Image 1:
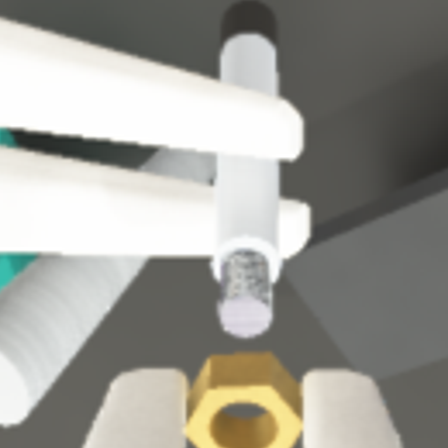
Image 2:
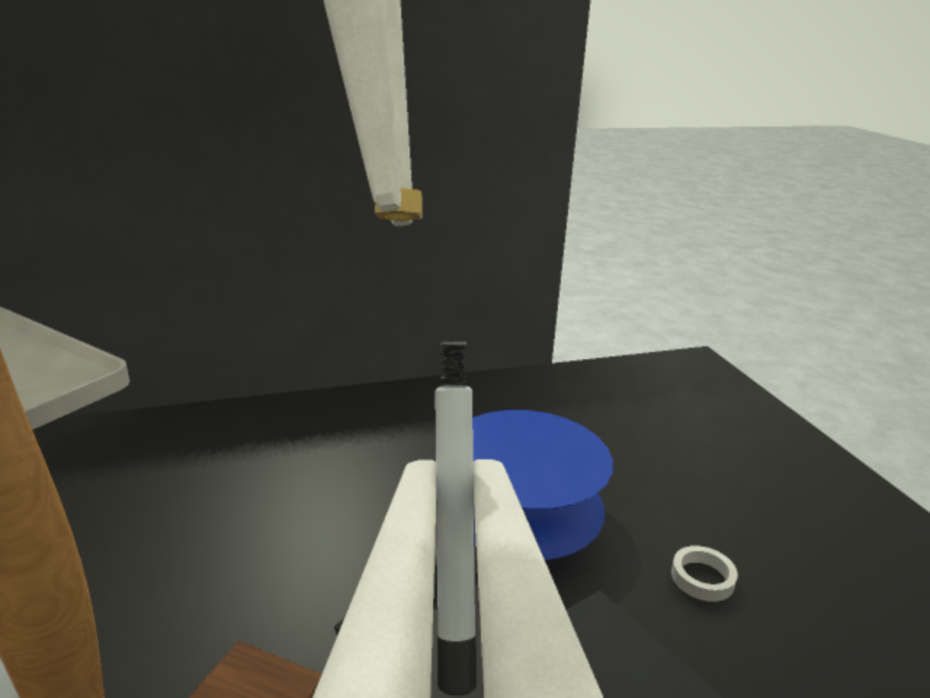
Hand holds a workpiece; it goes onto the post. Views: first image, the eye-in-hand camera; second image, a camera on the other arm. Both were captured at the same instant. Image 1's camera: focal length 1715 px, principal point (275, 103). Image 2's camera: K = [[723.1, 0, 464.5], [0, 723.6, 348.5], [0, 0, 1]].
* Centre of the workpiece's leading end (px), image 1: (245, 392)
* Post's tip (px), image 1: (245, 316)
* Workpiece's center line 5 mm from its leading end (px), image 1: (243, 427)
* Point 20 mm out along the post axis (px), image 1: (244, 435)
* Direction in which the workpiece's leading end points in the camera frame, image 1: [0.01, -0.50, 0.86]
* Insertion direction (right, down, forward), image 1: [-0.01, -0.49, 0.87]
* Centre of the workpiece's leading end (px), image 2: (398, 216)
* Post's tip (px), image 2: (453, 342)
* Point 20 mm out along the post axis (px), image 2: (452, 249)
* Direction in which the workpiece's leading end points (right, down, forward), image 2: [0.00, 1.00, -0.01]
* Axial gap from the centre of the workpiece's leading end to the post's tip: 27.4 mm
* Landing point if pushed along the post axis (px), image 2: (400, 343)
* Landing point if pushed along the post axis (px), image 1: (247, 230)
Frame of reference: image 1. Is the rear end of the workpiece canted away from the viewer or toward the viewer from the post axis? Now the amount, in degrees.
Away, 1°
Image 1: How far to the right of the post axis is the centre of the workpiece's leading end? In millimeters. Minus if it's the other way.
0.0
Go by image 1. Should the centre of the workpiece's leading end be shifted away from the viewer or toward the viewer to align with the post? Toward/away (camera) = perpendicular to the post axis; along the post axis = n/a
Away
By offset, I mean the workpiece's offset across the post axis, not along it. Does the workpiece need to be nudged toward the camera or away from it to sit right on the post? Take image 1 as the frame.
Away from it
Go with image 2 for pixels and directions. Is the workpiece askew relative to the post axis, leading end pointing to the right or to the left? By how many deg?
Left, 1°
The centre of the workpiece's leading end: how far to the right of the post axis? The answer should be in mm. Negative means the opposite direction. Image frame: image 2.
-11.3
